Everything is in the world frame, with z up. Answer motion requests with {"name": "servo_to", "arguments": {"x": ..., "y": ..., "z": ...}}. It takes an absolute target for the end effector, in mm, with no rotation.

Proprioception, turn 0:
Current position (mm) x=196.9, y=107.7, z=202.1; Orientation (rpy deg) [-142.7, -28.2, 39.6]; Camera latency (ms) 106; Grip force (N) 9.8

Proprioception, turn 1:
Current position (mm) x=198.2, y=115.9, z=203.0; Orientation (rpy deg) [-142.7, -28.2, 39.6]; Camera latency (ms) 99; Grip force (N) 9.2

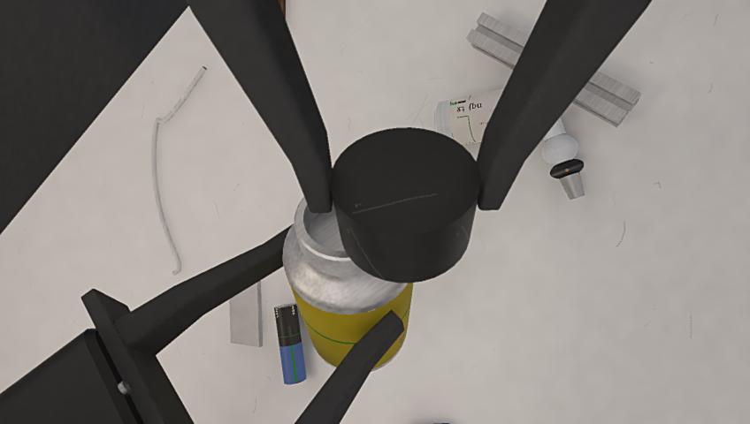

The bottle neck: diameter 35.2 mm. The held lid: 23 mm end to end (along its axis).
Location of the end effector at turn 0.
x=196.9, y=107.7, z=202.1
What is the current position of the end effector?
x=198.2, y=115.9, z=203.0
